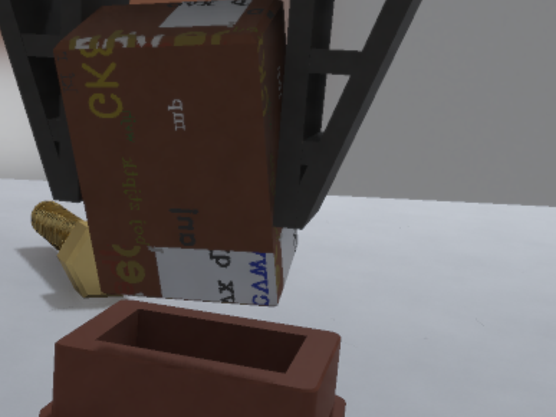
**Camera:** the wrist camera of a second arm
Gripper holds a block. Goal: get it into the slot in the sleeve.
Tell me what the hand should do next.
Swing the block's top 9.6° to the right and 20.1° away from the viewer, pivoting on its bottom. Move the block 0.0012 m to the right and 0.0044 m away from the viewer. Then push it straight in.
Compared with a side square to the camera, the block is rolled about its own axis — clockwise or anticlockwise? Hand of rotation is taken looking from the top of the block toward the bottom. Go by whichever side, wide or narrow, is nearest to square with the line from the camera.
Clockwise
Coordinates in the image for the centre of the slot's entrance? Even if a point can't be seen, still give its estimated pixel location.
(204, 337)
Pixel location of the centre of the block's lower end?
(201, 272)
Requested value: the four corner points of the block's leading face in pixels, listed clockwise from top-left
(141, 242), (291, 250), (273, 307), (109, 294)
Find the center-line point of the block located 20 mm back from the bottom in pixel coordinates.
(187, 159)
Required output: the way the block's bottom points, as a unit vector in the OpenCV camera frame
[0.14, 0.86, 0.49]
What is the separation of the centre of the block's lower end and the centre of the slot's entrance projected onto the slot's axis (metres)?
0.0122
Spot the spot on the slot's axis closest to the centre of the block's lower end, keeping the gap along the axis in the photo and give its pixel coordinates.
(209, 266)
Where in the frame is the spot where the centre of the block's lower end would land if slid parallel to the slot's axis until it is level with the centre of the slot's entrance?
(196, 345)
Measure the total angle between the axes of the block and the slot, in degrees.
22.2
